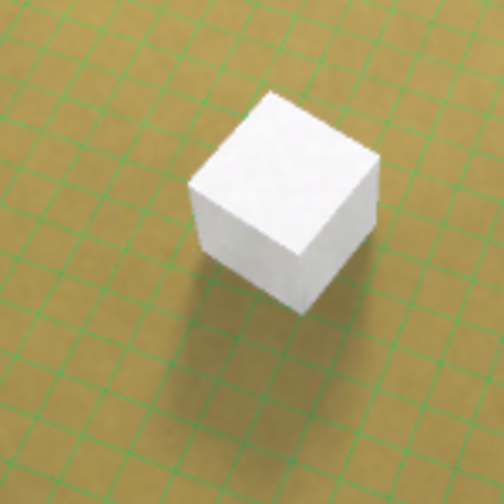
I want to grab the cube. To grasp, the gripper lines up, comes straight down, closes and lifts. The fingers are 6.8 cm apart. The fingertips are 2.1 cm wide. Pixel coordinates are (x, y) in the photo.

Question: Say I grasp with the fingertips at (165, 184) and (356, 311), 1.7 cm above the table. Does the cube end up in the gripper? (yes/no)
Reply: yes
